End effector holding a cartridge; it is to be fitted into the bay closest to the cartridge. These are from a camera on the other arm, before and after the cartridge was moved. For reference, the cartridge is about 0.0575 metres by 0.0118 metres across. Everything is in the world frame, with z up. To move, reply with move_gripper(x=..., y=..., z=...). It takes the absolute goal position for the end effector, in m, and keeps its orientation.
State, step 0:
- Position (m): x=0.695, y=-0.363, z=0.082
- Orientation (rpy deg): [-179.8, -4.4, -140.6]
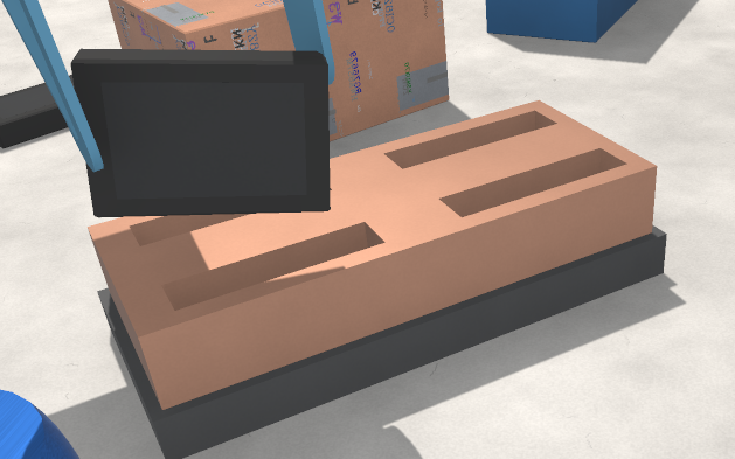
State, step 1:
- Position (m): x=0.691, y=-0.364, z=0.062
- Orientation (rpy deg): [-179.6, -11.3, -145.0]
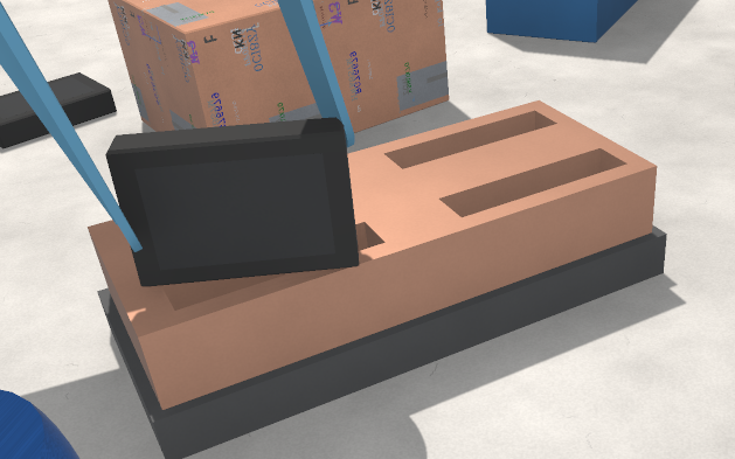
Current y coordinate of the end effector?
-0.364
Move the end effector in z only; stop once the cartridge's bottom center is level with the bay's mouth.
move_gripper(x=0.691, y=-0.364, z=0.061)
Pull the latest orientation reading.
[-179.6, -11.3, -145.0]
